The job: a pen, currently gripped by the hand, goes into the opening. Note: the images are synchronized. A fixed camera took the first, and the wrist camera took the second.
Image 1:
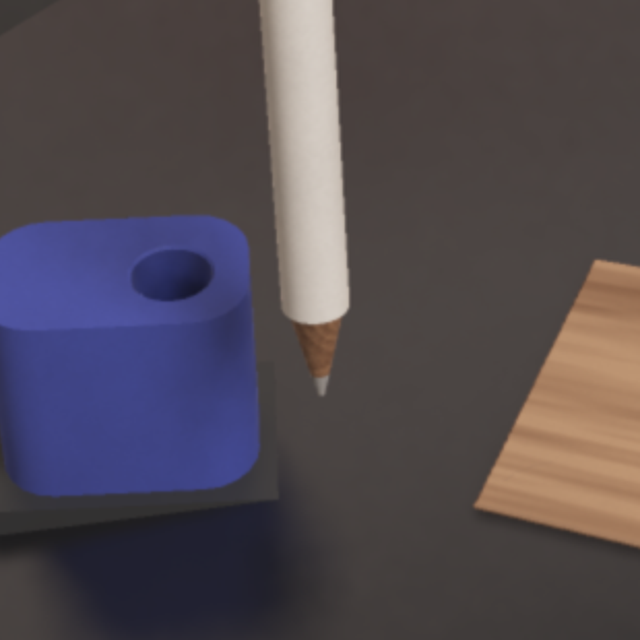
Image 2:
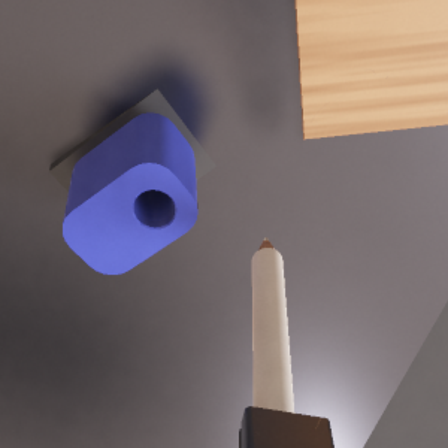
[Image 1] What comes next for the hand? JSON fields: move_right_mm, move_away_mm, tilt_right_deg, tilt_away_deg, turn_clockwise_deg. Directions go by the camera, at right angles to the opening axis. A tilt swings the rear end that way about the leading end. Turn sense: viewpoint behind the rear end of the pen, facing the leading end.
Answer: {"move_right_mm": -20.6, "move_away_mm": 29.1, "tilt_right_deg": 1, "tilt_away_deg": -7, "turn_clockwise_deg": 0}
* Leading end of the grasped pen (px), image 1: (321, 393)
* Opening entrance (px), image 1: (171, 272)
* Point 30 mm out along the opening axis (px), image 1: (156, 109)
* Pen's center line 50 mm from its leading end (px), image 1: (300, 73)
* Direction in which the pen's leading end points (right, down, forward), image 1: [0.06, 0.92, 0.39]
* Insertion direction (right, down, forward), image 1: [0.05, 0.87, 0.49]
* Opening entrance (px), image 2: (154, 209)
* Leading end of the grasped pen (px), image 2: (266, 238)
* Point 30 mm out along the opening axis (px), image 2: (153, 268)
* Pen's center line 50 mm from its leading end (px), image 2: (270, 329)
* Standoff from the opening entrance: 0.2 mm
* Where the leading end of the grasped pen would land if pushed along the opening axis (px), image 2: (266, 238)
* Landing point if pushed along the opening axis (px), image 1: (321, 394)
